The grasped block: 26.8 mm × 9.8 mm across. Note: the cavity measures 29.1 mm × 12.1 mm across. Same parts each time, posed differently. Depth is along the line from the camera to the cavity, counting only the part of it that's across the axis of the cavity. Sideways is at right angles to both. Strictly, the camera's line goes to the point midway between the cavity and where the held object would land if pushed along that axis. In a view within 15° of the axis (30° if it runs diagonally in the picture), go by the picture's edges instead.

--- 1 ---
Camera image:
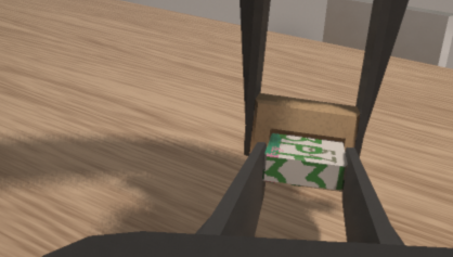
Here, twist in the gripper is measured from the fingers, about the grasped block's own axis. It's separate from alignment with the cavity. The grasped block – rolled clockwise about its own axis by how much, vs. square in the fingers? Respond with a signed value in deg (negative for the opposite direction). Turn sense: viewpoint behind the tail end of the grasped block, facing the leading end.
5
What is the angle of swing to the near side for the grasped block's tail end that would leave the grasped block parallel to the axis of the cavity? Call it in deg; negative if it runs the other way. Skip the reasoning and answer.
0
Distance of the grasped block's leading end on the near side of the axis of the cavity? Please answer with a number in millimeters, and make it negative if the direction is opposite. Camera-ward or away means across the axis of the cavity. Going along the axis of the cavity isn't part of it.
0.4
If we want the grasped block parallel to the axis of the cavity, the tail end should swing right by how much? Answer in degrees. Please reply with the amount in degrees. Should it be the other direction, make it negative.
0
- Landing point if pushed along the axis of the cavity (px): (305, 147)

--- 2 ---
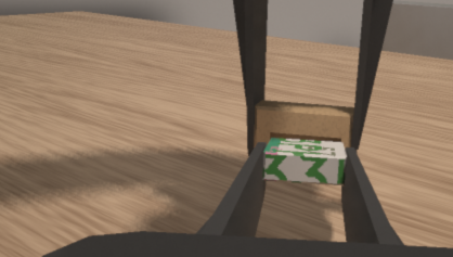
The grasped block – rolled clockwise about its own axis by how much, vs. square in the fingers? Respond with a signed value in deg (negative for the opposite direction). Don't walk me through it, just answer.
0
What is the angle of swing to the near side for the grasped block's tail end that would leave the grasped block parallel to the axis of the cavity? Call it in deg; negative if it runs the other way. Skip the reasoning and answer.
-6
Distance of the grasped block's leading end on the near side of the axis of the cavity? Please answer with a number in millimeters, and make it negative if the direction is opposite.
3.2
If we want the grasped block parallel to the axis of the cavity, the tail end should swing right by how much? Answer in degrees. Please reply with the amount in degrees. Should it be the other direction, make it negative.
-3
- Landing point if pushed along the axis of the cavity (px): (310, 143)
